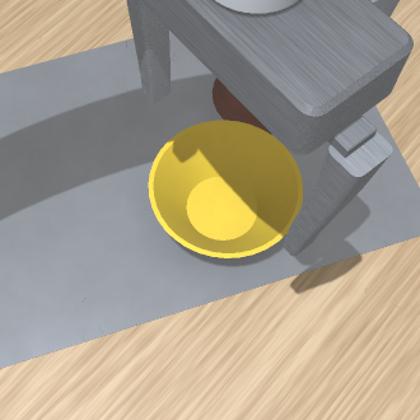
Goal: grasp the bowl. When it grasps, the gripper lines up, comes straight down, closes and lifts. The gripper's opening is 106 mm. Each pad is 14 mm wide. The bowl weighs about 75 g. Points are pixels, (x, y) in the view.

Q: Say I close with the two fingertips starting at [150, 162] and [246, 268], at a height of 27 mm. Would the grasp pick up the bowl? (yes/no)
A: yes
